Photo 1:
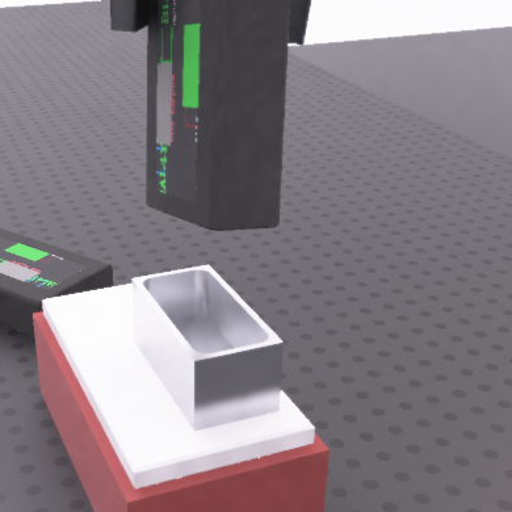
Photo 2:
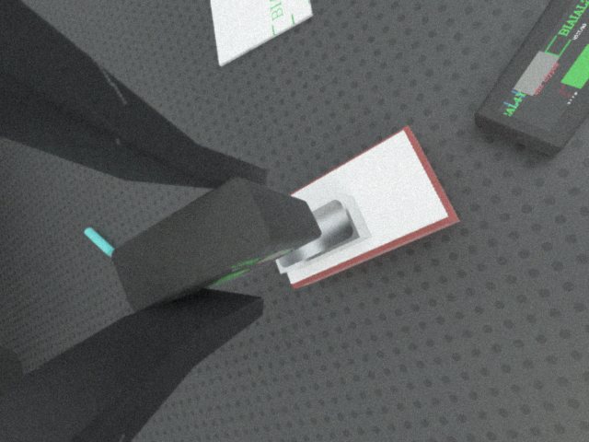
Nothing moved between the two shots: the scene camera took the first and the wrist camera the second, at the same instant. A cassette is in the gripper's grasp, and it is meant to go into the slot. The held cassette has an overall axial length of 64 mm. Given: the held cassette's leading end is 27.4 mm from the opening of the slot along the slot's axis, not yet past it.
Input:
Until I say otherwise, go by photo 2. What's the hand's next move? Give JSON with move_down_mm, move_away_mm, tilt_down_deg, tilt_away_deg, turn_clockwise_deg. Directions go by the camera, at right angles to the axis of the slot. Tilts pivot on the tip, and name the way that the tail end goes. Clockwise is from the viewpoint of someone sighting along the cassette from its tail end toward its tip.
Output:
{"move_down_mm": -1.3, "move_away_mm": -4.1, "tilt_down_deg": -1, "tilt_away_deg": 14, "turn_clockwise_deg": 2}
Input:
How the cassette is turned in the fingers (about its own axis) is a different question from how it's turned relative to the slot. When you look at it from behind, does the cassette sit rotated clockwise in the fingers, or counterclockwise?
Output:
counterclockwise
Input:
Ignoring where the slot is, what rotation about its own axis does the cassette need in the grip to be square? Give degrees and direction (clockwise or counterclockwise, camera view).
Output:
30° clockwise
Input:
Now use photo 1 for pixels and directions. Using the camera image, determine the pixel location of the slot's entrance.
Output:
(202, 308)
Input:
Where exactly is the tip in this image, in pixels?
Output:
(208, 215)
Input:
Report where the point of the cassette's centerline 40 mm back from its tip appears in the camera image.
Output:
(213, 41)
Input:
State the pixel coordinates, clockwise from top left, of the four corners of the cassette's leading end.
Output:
(145, 205), (203, 203), (279, 227), (213, 231)
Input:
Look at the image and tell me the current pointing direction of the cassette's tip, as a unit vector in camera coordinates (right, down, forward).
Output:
[-0.02, 0.96, 0.26]
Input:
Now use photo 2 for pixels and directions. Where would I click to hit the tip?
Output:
(272, 238)
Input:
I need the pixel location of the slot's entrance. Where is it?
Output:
(309, 235)
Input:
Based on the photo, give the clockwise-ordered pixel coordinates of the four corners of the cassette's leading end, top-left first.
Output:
(226, 242), (304, 199), (322, 234), (241, 276)
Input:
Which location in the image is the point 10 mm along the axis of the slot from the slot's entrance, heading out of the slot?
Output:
(299, 235)
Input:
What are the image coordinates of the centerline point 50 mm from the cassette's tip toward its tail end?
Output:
(213, 244)
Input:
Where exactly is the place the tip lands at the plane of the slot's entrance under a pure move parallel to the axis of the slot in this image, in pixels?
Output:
(301, 237)
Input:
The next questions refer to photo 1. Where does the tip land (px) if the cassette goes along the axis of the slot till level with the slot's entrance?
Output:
(207, 315)
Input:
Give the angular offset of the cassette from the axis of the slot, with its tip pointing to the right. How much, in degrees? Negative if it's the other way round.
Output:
-1
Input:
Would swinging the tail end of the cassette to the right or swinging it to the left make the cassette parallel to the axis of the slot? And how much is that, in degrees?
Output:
left, 1 degree
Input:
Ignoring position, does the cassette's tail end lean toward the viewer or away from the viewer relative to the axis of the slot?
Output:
away
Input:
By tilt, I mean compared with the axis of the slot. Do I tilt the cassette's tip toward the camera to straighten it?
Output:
No.
